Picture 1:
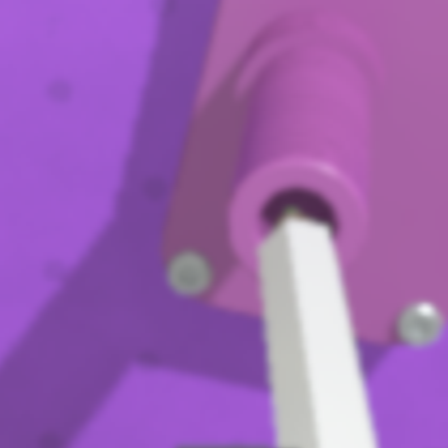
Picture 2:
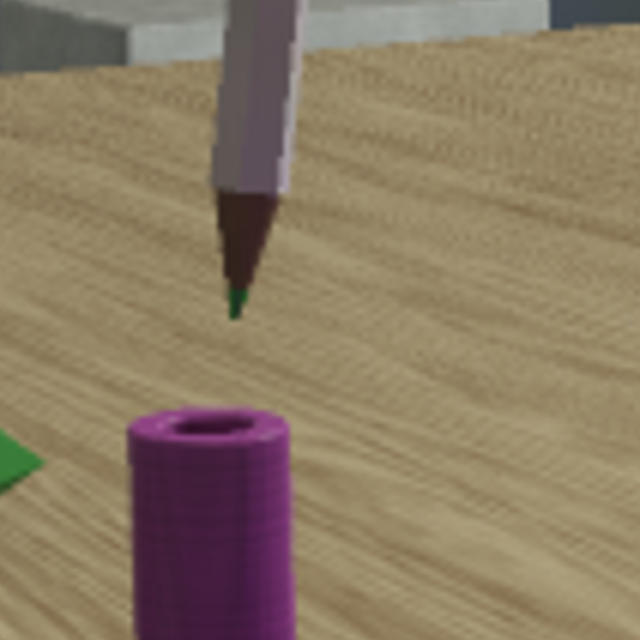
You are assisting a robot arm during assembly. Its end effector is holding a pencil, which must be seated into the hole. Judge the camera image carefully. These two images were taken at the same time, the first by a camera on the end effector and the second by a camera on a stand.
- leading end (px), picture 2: [234, 320]
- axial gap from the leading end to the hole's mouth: 10 mm
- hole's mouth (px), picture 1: [296, 226]
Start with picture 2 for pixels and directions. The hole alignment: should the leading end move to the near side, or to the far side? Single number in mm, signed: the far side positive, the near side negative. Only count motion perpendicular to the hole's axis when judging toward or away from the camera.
-6
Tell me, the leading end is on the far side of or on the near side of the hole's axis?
far side
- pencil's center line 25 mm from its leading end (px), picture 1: [303, 292]
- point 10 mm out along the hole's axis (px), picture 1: [292, 263]
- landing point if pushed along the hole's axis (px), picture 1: [295, 177]
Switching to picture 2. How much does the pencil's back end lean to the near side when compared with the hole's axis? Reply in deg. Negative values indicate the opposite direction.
-2
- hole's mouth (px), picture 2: [208, 423]
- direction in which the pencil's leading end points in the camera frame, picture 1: [-0.12, -0.16, 0.98]
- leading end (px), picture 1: [291, 212]
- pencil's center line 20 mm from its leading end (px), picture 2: [253, 136]
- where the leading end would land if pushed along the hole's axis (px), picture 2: [237, 411]
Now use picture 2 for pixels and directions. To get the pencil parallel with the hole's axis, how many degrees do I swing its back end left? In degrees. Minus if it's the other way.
8
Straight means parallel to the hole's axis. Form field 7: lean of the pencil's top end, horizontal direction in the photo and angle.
Right, 8°
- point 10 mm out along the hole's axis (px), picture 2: [205, 331]
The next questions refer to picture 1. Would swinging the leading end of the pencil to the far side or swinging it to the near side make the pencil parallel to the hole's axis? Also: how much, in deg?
6° to the near side
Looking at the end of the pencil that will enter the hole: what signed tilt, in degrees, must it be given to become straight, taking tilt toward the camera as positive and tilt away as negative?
6°
